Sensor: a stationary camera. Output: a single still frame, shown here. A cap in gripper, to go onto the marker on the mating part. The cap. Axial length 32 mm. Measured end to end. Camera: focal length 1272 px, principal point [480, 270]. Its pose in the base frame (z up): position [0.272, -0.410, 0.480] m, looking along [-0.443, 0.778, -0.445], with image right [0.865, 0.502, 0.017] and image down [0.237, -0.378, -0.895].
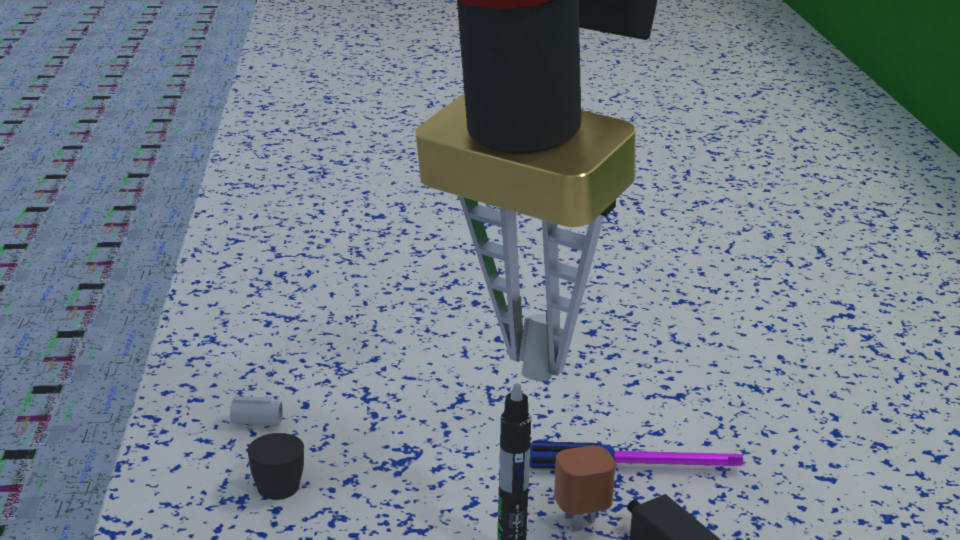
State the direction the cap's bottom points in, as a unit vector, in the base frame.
[0.00, -0.22, -0.98]

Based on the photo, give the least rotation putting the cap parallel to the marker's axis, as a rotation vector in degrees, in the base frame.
[13, 0, 0]

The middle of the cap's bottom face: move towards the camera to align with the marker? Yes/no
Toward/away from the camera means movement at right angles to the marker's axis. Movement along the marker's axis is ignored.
Yes

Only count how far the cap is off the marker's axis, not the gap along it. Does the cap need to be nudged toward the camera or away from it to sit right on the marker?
Toward it

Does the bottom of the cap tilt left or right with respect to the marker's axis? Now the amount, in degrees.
Left, 6°

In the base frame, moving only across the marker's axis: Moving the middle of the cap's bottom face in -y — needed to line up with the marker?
Yes

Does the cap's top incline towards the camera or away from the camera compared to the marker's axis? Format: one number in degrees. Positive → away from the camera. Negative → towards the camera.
11

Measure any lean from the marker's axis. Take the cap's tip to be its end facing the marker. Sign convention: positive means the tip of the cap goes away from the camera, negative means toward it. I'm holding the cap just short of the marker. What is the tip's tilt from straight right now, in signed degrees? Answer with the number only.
-11

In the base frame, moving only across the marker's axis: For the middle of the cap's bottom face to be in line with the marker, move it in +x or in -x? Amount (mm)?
-x, 5.3 mm
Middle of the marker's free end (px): [517, 385]
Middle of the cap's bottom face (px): [536, 375]
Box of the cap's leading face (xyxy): [521, 370, 551, 381]
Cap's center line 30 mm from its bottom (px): [544, 322]
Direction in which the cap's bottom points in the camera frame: [-0.13, 0.96, 0.27]
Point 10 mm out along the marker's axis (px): [517, 369]
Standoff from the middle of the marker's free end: 1.8 mm
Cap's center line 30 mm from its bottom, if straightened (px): [538, 326]
